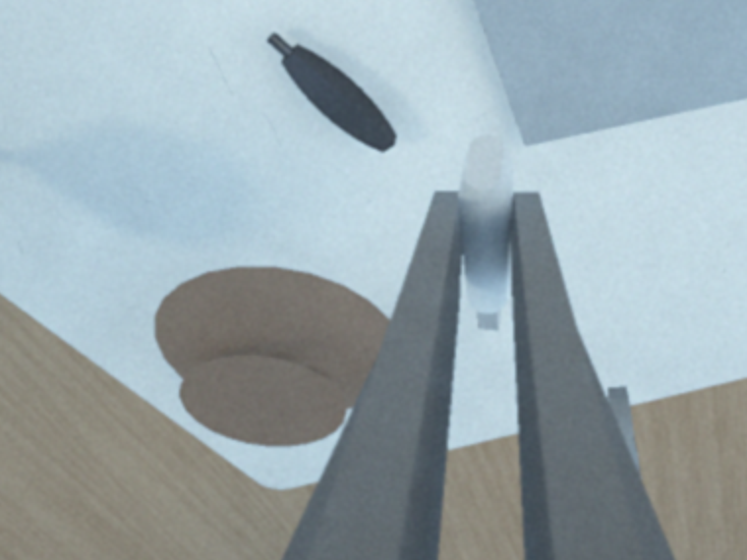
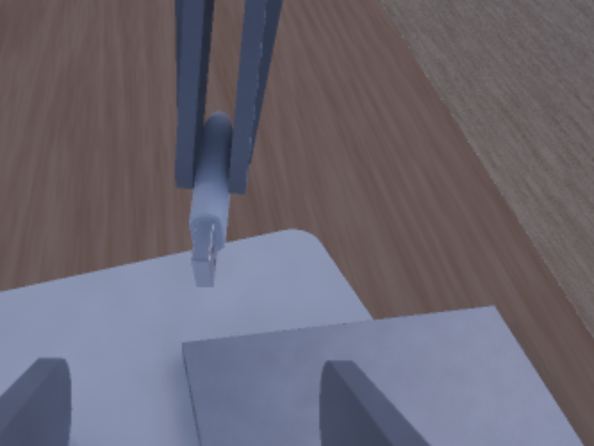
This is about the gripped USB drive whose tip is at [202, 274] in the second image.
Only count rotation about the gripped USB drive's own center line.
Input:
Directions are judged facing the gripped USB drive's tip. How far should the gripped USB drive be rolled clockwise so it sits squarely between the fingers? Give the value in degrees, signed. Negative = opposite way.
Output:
+6

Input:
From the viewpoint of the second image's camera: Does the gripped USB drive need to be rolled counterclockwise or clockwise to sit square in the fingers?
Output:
Clockwise

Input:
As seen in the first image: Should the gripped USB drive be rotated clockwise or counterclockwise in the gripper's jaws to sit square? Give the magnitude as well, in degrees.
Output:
6° counterclockwise

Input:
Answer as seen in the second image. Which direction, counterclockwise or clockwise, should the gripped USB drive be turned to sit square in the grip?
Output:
Clockwise
